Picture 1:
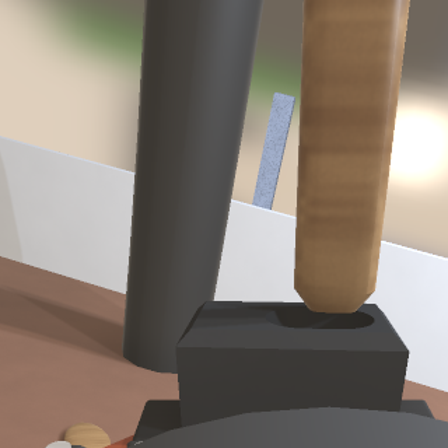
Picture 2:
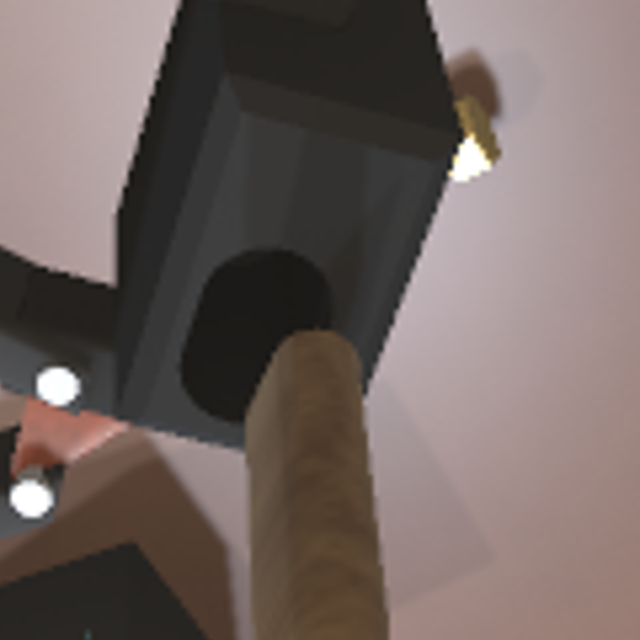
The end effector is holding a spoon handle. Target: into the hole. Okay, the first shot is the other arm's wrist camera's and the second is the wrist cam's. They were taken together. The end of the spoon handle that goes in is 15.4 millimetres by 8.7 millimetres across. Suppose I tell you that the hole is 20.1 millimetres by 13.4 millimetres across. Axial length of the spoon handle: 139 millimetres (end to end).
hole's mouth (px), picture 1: (319, 317)
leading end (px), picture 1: (332, 308)
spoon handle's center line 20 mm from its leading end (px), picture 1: (341, 195)
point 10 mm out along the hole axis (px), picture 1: (323, 261)
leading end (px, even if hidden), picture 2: (300, 376)
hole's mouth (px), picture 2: (256, 338)
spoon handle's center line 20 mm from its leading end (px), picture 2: (308, 481)
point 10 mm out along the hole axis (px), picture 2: (261, 388)
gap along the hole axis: 0.2 mm
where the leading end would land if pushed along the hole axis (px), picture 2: (300, 375)
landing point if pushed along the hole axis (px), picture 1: (332, 309)
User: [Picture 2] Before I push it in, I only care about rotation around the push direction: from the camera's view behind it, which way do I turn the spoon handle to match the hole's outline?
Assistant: Counterclockwise
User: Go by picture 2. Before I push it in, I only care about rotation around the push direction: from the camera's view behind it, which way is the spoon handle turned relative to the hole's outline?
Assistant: Clockwise
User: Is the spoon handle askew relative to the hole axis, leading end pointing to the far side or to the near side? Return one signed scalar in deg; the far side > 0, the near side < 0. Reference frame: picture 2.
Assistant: +1.0
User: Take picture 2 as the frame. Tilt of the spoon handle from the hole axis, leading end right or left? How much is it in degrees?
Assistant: 1.3° right
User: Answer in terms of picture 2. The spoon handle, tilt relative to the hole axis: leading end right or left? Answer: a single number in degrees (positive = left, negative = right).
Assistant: -1.3
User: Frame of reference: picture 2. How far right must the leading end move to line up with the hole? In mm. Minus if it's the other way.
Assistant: -4.0
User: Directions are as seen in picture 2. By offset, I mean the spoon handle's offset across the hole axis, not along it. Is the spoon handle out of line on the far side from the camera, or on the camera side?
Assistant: On the far side from the camera, 4.8 mm.
